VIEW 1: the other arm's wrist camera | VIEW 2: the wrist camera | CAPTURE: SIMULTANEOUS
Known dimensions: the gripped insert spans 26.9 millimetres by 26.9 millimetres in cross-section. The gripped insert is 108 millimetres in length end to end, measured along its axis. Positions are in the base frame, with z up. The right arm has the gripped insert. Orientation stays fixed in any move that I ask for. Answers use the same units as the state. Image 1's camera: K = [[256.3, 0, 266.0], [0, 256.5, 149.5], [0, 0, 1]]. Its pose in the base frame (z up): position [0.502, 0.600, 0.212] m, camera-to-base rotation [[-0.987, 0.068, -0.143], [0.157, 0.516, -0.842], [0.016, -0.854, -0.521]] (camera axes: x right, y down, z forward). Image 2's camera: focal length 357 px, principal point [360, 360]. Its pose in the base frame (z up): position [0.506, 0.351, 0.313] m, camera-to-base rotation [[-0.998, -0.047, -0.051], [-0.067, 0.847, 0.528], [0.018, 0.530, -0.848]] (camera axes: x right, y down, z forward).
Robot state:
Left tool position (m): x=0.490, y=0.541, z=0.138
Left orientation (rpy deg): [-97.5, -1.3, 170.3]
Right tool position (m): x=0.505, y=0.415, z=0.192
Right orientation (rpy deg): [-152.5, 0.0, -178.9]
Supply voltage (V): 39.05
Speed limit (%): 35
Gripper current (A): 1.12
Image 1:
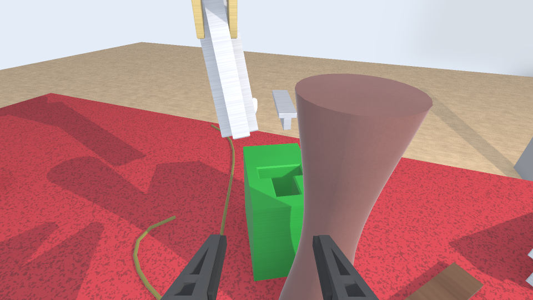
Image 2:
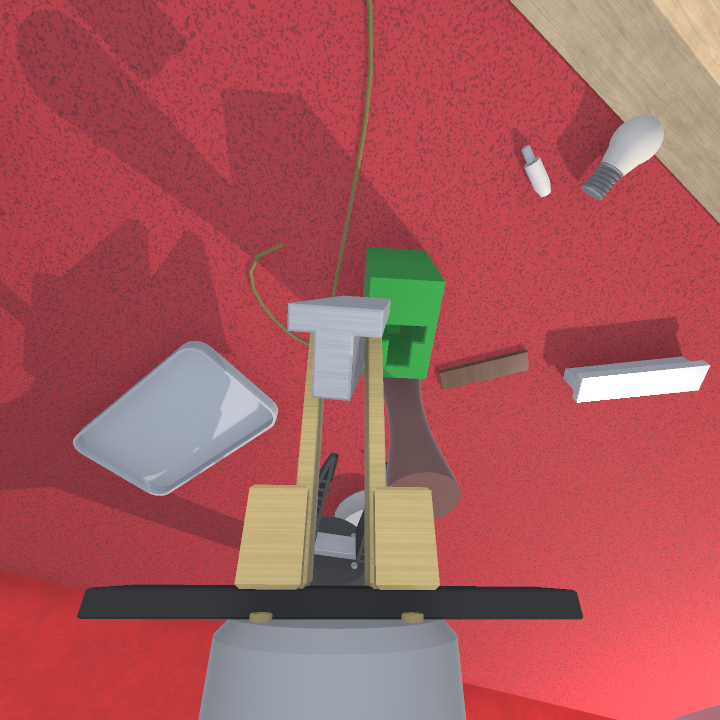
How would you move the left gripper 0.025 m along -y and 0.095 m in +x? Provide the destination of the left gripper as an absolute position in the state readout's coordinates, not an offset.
x=0.585, y=0.516, z=0.138

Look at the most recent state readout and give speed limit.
35%

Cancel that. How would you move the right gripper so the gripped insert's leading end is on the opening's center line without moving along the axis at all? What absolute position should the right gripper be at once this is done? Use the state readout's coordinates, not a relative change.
x=0.479, y=0.442, z=0.192
